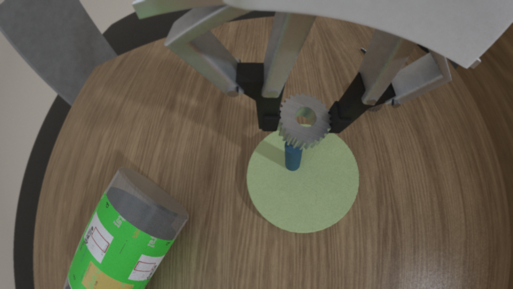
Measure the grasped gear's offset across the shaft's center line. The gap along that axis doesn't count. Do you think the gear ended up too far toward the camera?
No
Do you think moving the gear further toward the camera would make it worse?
No
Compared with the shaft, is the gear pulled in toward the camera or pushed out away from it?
Pushed out
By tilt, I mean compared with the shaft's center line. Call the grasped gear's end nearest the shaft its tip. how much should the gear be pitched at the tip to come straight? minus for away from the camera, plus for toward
+7°
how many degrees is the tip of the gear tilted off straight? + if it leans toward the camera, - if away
-7°
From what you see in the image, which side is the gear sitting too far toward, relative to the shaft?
The right
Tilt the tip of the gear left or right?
Right
